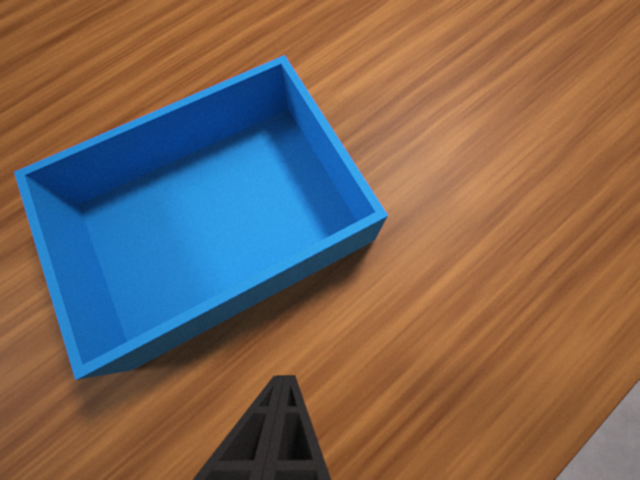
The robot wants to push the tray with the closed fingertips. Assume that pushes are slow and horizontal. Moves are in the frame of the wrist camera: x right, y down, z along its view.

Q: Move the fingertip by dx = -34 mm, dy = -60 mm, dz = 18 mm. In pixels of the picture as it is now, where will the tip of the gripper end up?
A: (213, 239)

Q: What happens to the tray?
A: It slides along with almost no turn.

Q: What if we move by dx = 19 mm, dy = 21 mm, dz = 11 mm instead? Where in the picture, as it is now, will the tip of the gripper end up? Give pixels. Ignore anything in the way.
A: (331, 430)

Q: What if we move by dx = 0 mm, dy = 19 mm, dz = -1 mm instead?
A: (285, 443)

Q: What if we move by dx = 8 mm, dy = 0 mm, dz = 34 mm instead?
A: (309, 360)

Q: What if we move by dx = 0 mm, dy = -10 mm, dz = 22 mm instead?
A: (290, 348)
